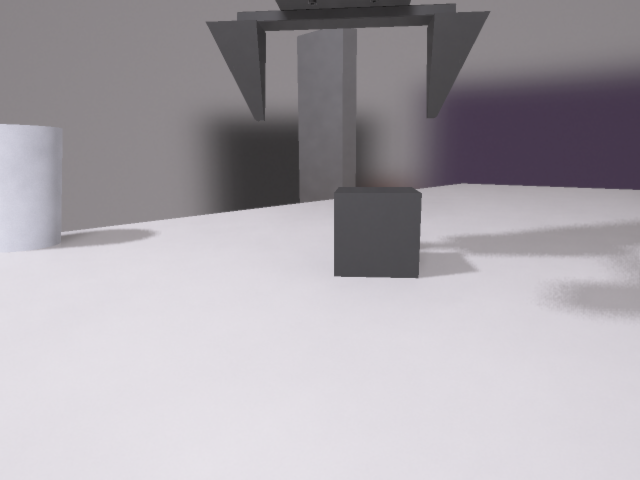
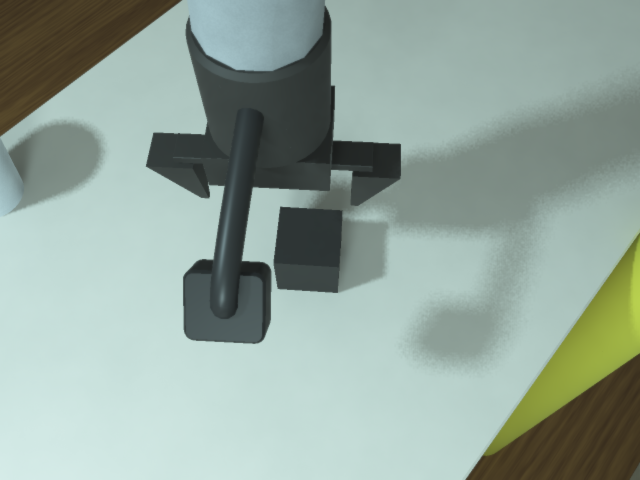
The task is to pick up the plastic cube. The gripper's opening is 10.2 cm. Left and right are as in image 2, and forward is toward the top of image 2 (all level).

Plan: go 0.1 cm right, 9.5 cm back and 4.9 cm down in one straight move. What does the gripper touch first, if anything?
Nothing
